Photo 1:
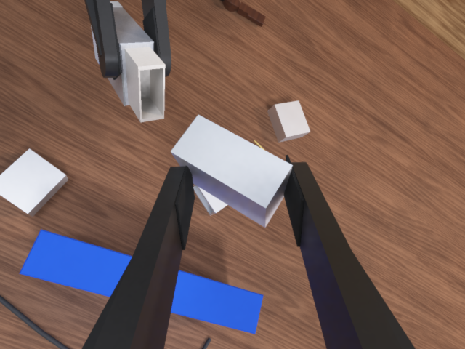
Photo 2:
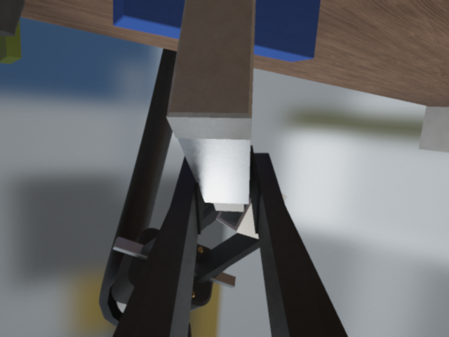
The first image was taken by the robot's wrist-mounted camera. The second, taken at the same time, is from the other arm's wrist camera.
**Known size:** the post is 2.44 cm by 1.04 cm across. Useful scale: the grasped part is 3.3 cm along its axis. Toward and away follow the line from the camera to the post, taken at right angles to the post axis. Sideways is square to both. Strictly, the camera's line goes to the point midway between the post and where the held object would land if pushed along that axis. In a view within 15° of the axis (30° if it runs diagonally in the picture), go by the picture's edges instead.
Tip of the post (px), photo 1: [152, 94]

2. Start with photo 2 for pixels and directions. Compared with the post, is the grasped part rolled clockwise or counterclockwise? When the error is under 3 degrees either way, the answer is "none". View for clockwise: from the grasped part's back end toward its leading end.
Counterclockwise

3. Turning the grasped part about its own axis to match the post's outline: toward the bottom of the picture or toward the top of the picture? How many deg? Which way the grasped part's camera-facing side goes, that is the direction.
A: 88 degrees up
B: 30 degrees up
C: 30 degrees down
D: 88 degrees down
B
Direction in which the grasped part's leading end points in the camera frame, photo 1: [-0.83, -0.48, 0.27]

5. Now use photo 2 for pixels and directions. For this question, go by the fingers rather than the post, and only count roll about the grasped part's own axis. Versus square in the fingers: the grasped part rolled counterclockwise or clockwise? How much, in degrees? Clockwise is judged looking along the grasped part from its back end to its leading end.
6 degrees counterclockwise
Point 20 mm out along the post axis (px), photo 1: [171, 122]
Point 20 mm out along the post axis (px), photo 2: [233, 196]
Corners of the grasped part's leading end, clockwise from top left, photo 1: [197, 114], [211, 152], [190, 182], [169, 151]
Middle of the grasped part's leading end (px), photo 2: [238, 199]
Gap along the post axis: 35 mm
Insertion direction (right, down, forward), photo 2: [-0.07, -0.39, -0.92]

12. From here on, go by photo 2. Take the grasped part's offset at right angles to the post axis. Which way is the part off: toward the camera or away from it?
Away from the camera, 3 mm.

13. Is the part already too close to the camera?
No
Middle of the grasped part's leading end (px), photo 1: [193, 151]
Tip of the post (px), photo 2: [231, 180]
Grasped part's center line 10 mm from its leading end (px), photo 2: [247, 204]
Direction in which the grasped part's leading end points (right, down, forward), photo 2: [-0.53, -0.32, -0.78]
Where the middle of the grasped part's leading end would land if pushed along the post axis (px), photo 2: [236, 174]
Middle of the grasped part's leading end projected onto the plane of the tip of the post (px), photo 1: [156, 100]
